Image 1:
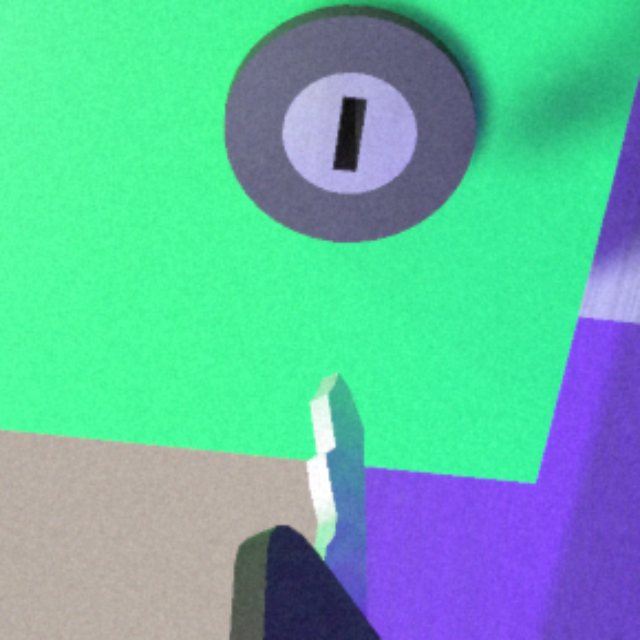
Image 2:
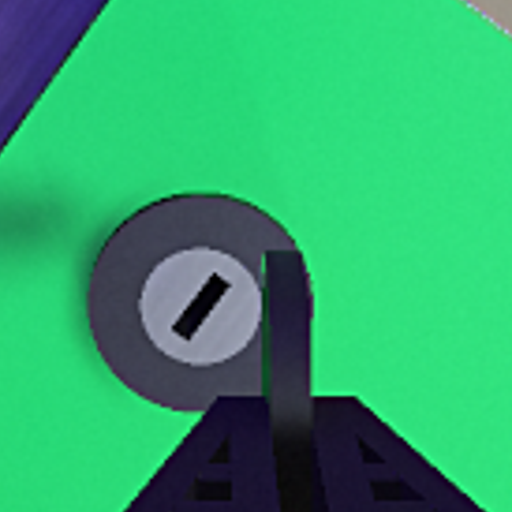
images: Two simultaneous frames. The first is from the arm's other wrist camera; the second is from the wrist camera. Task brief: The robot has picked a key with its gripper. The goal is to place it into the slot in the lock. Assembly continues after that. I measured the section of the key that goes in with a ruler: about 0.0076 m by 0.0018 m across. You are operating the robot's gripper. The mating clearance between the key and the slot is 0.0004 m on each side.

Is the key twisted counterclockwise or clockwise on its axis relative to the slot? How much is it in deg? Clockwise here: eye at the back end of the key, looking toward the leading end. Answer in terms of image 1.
counterclockwise, 36.1 deg
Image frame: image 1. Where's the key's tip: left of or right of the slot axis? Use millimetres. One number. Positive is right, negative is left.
-2
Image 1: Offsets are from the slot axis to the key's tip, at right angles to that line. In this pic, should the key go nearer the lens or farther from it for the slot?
Nearer
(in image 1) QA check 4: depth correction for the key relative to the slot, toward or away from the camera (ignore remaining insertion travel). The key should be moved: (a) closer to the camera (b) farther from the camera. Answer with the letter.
a
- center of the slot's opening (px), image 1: (349, 134)
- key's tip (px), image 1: (335, 384)
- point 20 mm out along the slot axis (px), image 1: (351, 237)
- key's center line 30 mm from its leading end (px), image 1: (336, 599)
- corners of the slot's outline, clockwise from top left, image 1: (342, 95), (367, 98), (356, 171), (332, 169)
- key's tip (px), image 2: (269, 285)
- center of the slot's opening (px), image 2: (200, 306)
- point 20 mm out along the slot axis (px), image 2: (198, 361)
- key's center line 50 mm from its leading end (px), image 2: (287, 474)
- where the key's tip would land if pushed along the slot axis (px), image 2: (263, 222)
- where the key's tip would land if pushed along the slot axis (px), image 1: (335, 236)
